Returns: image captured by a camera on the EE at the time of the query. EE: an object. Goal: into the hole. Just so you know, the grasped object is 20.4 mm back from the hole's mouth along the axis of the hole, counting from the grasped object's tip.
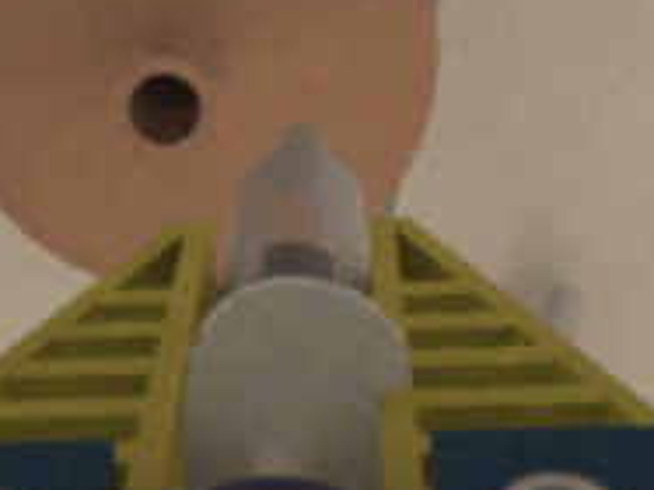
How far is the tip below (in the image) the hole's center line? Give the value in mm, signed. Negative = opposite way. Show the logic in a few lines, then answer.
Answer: Tip at (302, 146), hole at (164, 109)
Gap along the axis ≈ 20.4 mm
Pushed straight in, it lands at (305, 99)
Its miss has a component of 9.7 px toward the top of the picture
Scale that way ≈ 9.92 px/mm
Offset = 9.7 / 9.92 = 1.0 mm
Answer: -1.0
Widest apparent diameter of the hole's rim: 74 px
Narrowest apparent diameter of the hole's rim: 71 px
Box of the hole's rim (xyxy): [128, 73, 201, 145]
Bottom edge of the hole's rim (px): (165, 145)
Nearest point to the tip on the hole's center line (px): (144, 157)
